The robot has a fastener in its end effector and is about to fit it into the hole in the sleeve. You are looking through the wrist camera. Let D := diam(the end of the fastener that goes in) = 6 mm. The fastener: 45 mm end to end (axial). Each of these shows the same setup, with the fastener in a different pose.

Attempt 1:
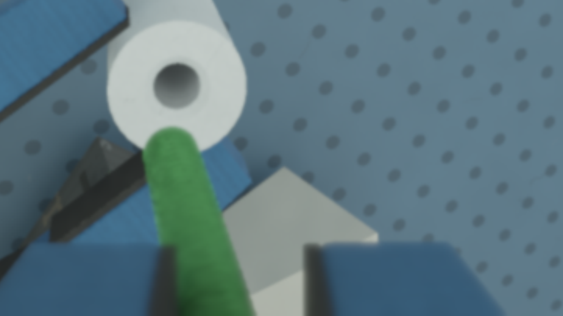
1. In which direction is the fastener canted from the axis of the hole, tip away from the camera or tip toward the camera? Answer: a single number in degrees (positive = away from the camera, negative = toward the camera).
-1.6
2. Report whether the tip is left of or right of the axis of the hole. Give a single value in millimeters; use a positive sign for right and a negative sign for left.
-2.3
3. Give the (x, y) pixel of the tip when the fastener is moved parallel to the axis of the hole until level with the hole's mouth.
[156, 68]

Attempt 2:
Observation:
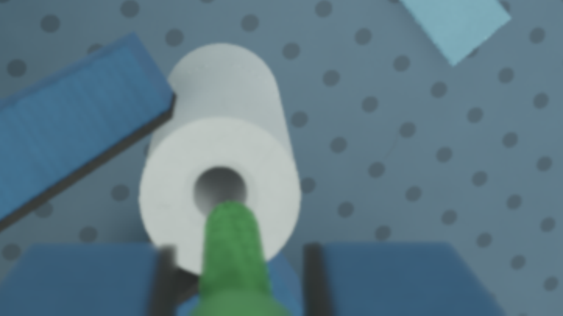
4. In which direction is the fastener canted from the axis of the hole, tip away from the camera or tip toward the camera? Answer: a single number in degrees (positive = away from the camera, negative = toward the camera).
9.3
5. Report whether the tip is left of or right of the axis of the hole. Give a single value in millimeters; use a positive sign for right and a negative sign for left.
1.3
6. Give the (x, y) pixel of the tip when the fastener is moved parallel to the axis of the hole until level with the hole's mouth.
[230, 189]

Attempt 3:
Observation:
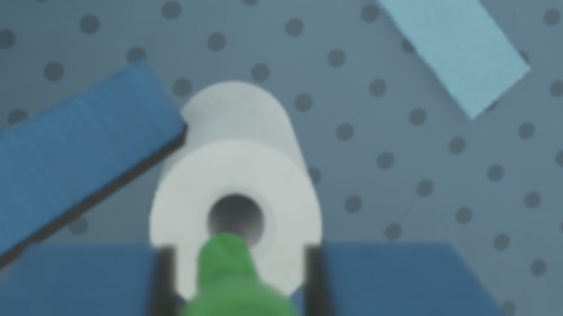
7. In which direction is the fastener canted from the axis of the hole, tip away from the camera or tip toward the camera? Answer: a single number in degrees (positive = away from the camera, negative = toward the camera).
10.0
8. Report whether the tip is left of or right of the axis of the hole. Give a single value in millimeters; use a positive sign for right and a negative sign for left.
-1.3
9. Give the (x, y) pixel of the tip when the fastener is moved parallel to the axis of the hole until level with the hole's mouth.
[224, 245]

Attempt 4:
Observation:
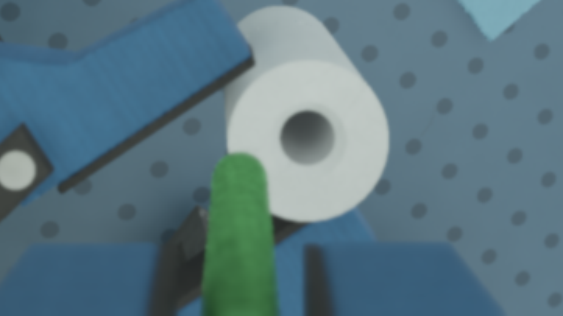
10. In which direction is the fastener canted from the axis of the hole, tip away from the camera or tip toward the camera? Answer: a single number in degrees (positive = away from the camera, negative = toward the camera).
-0.3
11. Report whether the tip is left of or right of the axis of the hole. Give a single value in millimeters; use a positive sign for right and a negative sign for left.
-8.4
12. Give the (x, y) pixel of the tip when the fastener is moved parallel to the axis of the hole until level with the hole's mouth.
[236, 148]

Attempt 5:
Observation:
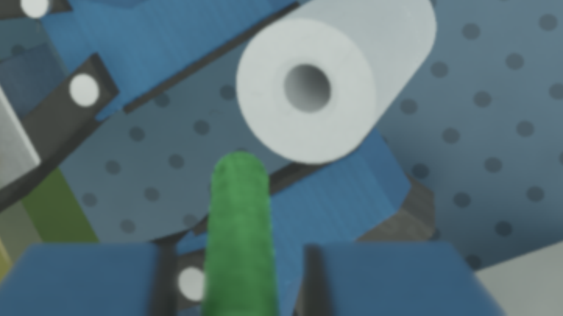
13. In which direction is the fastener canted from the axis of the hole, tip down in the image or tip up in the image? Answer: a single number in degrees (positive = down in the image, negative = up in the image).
2.2
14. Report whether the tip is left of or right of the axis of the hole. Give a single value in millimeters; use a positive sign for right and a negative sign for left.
0.6
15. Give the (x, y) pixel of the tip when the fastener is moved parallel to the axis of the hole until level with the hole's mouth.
[309, 111]

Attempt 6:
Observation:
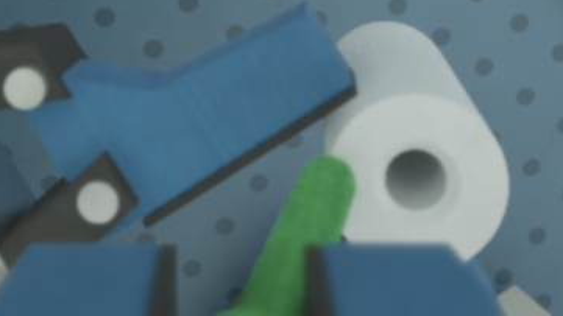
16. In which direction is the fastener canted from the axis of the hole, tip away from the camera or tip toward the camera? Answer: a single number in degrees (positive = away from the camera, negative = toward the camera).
1.6
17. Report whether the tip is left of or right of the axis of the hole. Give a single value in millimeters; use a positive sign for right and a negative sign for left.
-9.0
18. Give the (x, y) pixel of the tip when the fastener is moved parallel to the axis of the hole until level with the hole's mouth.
[328, 179]
